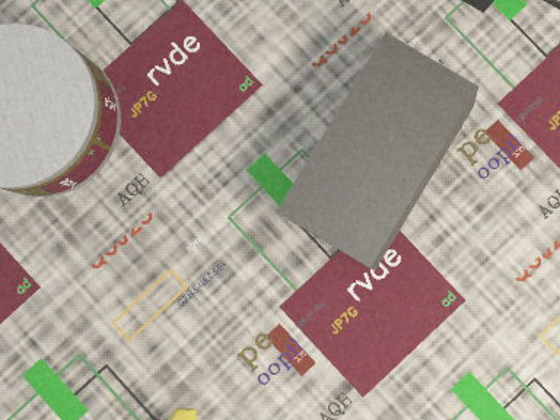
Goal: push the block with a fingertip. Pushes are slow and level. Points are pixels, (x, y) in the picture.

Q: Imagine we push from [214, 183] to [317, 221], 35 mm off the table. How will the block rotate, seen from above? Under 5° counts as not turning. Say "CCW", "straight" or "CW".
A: CCW

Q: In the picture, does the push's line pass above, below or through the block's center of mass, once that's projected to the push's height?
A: Below it

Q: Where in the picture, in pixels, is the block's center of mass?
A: [380, 156]

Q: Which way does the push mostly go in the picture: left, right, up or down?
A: right
